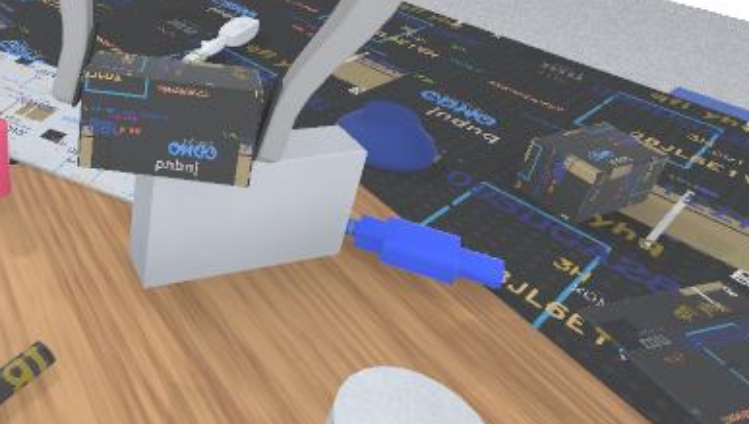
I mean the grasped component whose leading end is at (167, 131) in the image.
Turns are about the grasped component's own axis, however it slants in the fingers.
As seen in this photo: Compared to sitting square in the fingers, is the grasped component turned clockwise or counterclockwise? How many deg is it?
Counterclockwise, 10°
